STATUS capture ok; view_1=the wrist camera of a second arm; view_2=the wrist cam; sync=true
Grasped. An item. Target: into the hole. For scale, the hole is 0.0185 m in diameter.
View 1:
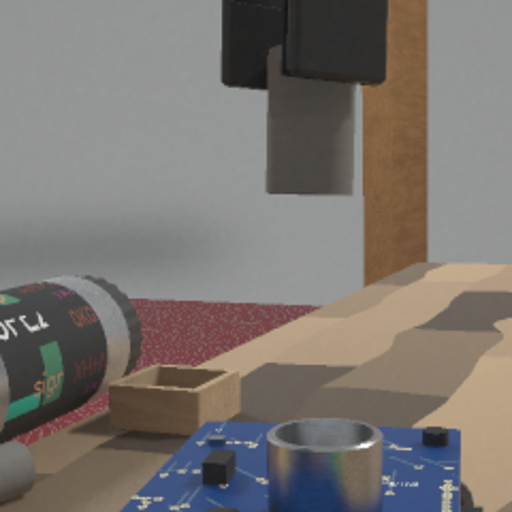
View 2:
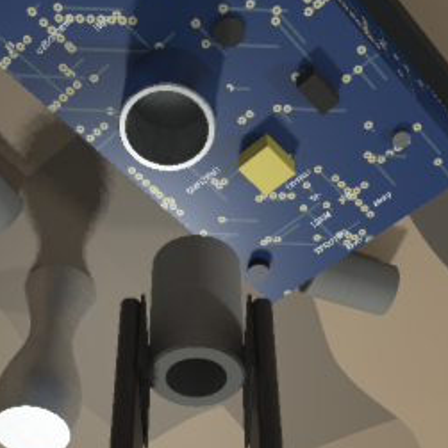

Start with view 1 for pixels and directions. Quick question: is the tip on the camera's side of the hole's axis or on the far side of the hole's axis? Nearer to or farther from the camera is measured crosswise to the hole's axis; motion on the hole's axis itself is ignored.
far side
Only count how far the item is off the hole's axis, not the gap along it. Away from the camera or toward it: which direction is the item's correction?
Toward the camera.
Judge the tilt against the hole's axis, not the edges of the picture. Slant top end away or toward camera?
toward
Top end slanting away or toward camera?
away
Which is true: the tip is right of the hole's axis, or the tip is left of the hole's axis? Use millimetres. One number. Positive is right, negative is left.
-2.1
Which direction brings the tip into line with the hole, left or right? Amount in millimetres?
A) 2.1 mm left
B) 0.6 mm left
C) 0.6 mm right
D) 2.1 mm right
D
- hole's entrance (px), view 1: (324, 432)
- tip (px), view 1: (309, 194)
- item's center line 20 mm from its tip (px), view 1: (311, 87)
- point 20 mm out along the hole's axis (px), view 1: (322, 326)
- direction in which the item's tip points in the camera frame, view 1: [-0.02, 1.00, 0.06]
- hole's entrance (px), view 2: (166, 129)
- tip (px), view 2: (196, 268)
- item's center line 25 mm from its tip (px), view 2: (196, 369)
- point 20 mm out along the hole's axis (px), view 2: (161, 180)
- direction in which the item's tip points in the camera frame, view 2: [0.00, -0.76, 0.65]
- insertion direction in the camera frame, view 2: [0.03, -0.72, 0.70]
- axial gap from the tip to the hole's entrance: 44.0 mm
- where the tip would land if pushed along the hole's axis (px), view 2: (201, 143)
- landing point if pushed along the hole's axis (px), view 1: (313, 421)
